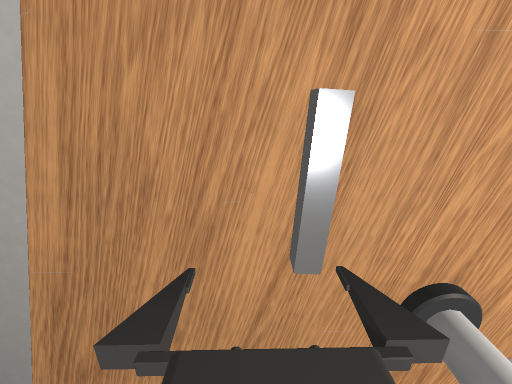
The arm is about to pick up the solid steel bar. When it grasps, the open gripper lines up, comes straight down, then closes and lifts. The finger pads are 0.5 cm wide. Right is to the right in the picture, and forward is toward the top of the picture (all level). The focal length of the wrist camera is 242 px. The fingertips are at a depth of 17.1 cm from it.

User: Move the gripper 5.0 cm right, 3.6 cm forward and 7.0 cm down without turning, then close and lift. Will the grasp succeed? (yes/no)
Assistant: yes

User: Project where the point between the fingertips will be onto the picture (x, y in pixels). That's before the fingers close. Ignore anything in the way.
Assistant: (316, 187)

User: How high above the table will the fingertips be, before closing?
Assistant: 1.4 cm
